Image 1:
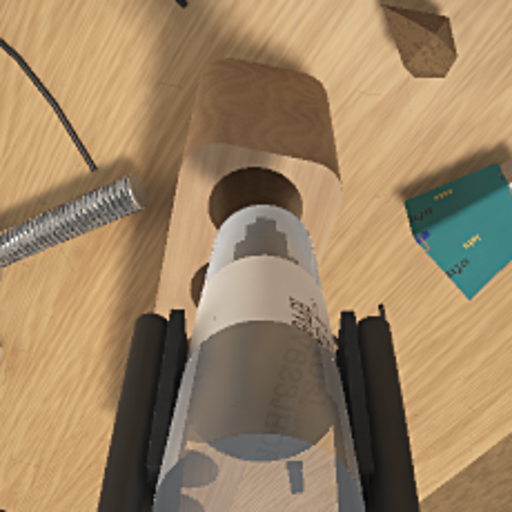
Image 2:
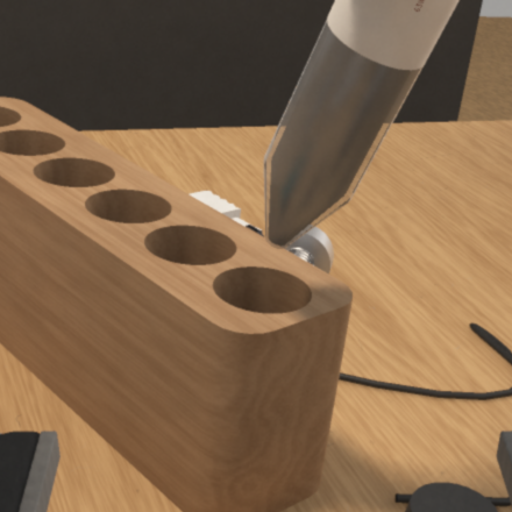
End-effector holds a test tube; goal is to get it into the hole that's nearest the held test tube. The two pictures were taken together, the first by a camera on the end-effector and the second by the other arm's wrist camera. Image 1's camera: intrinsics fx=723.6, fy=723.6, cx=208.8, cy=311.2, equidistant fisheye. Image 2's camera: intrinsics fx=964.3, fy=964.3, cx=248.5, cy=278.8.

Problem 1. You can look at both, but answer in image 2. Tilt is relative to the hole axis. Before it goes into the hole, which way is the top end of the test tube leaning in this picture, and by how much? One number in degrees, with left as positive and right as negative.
-16°
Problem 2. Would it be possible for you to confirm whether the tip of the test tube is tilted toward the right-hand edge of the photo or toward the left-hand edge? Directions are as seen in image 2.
It is tilted toward the left-hand edge.
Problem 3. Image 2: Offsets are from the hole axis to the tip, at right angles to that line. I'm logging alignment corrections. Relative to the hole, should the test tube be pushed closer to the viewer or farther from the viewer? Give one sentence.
It should be pushed farther from the viewer.
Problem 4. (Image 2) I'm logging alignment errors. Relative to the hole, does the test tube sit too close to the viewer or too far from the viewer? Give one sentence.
It sits too close to the viewer.
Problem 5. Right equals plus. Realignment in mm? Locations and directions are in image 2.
-2.2 mm
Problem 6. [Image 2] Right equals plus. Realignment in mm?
-2.2 mm
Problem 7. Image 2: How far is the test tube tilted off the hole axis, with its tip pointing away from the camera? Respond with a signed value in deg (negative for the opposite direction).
11
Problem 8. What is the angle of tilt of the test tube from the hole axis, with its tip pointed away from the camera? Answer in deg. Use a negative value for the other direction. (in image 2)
11
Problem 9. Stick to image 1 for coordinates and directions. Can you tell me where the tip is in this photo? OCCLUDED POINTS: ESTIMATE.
(263, 229)
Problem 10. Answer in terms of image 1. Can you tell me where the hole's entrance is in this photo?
(255, 208)
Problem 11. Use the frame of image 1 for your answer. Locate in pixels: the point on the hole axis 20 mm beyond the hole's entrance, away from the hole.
(253, 244)
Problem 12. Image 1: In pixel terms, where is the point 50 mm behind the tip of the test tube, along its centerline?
(262, 288)
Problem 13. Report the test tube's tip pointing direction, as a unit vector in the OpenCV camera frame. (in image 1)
[0.07, -0.37, 0.92]
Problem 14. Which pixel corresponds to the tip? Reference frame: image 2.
(276, 241)
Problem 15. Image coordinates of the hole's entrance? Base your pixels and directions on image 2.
(262, 289)
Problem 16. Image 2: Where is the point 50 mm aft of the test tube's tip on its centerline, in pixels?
(347, 97)
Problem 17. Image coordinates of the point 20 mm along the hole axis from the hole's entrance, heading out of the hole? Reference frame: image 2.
(269, 229)
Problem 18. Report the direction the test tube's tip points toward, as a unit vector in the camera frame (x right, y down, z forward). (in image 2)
[-0.35, 0.72, 0.59]
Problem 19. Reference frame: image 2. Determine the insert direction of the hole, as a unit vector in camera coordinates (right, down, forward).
[-0.10, 0.89, 0.45]
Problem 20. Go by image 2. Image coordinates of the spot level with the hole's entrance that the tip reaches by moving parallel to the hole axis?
(268, 297)
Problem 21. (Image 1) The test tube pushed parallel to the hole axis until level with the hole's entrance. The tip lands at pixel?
(264, 196)
